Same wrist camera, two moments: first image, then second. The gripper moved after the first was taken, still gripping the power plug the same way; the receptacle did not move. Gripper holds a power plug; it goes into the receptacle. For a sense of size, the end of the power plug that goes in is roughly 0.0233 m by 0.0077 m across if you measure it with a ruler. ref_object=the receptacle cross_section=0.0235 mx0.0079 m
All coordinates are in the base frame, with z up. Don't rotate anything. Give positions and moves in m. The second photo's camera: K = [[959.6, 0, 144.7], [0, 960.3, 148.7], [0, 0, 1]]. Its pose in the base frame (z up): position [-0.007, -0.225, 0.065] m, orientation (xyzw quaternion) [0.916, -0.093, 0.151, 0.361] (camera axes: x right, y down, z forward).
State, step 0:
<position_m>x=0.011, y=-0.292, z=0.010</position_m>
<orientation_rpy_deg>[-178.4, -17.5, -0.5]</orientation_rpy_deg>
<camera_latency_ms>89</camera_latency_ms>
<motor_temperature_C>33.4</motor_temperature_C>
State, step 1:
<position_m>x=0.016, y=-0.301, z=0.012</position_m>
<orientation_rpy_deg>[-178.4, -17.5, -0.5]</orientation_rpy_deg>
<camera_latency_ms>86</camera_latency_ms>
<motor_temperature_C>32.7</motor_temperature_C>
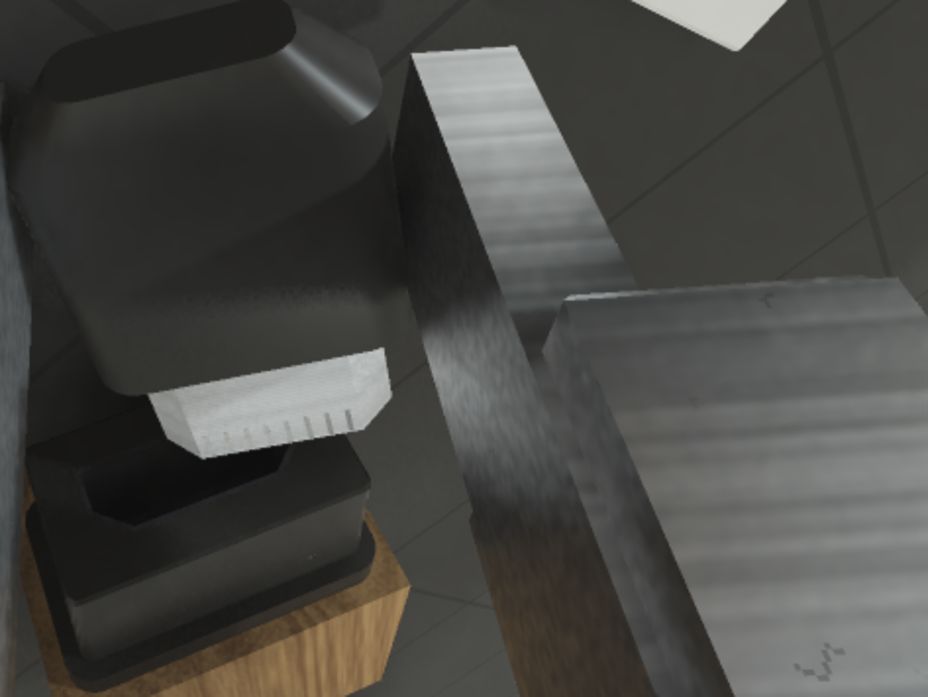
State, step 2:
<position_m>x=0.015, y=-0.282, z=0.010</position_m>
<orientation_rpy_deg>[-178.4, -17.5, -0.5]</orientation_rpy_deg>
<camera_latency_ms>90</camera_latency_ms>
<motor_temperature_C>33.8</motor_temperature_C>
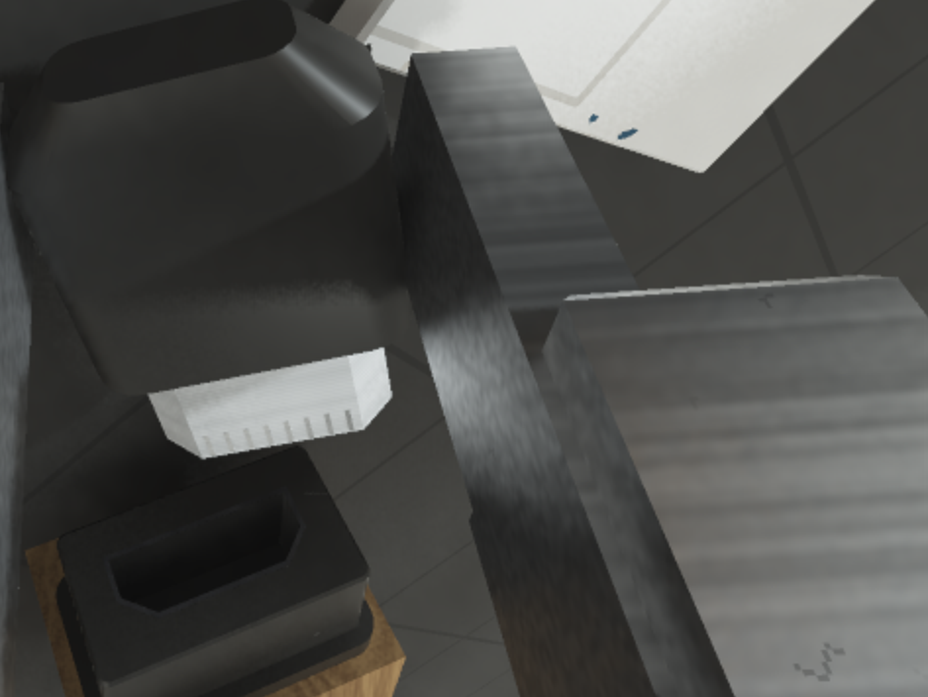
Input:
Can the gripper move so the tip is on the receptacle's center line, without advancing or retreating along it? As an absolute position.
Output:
x=0.007, y=-0.282, z=0.010
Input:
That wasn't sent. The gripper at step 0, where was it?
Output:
x=0.011, y=-0.292, z=0.010
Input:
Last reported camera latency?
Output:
90 ms
